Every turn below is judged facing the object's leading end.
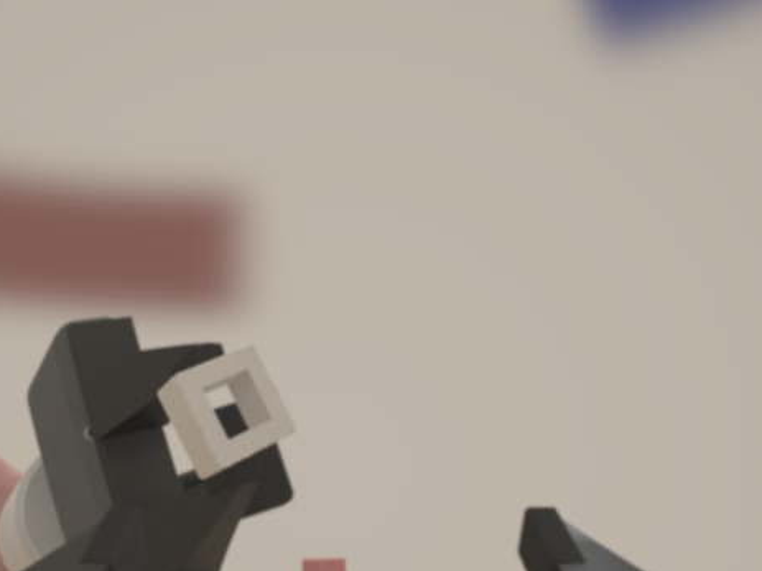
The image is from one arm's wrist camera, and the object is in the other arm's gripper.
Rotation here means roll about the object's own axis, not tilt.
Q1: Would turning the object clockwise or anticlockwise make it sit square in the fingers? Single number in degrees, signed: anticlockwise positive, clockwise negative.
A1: -11

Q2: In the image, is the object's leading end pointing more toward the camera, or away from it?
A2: Toward

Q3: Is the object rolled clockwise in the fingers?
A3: No
